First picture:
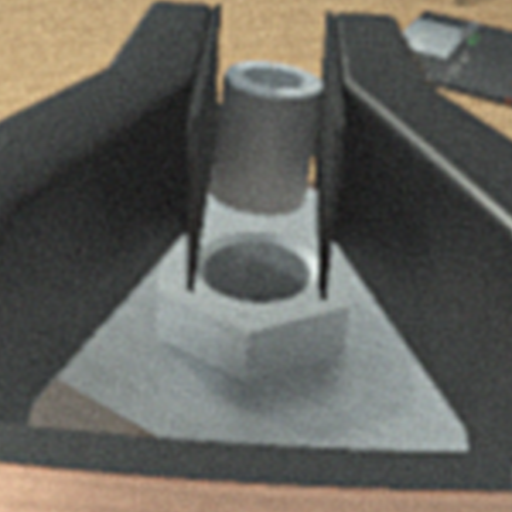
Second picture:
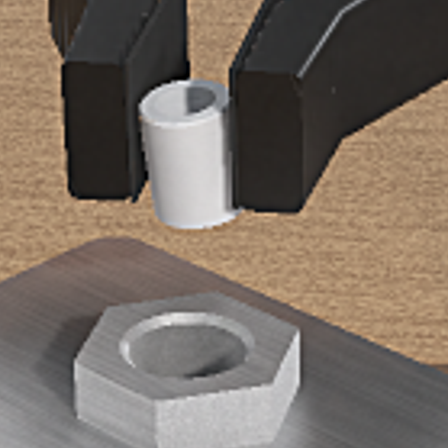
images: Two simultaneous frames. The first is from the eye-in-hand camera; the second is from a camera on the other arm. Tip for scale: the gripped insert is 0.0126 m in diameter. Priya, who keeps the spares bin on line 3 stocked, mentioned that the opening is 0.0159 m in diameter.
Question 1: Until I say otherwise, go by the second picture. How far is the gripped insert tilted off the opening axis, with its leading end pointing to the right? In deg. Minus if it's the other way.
6
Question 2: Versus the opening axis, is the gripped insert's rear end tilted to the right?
No
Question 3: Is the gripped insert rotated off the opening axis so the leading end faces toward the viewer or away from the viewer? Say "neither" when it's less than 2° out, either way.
Away
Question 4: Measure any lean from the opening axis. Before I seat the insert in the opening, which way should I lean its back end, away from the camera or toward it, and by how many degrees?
Away from the camera, by 4 degrees.
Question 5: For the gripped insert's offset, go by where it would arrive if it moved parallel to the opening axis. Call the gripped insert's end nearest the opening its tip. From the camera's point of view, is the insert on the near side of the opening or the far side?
The far side.
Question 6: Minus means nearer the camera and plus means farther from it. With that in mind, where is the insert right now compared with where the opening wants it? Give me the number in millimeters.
+8 mm
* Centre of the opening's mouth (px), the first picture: (257, 265)
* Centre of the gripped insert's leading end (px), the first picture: (256, 193)
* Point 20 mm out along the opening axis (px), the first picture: (264, 143)
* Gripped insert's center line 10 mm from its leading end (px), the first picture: (267, 121)
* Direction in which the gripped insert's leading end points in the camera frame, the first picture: [-0.14, 0.91, 0.39]
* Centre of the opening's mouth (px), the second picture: (187, 344)
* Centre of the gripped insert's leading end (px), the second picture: (200, 204)
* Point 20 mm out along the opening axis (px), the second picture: (182, 210)
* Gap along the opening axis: 1.7 cm
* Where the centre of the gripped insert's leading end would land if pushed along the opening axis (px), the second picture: (204, 315)
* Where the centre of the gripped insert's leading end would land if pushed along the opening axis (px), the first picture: (250, 299)
